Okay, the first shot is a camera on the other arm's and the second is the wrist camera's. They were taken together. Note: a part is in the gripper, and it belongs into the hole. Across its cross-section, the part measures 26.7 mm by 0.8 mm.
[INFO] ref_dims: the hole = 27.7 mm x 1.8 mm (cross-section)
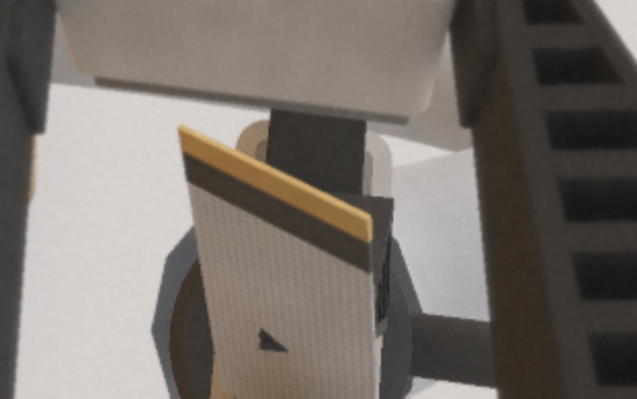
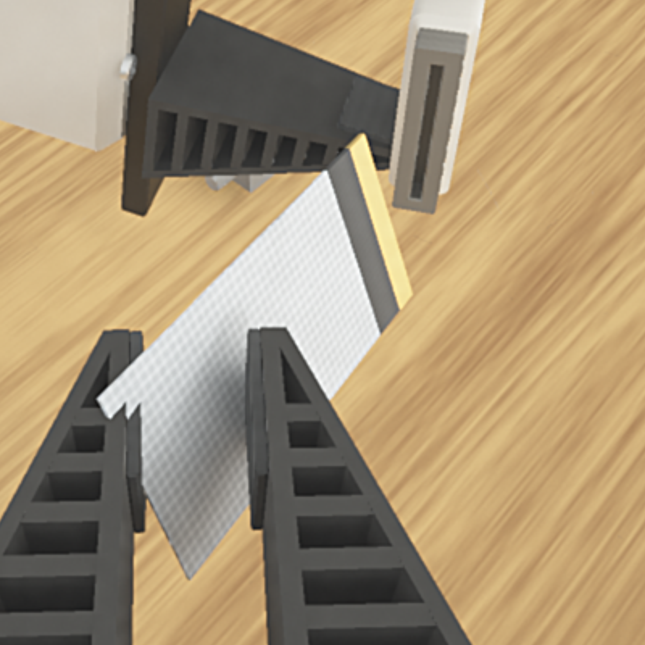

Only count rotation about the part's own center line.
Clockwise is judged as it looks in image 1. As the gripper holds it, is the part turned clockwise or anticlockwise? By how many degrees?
clockwise, 24°

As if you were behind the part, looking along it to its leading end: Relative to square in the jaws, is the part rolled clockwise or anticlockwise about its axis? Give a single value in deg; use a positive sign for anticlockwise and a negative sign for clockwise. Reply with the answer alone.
24
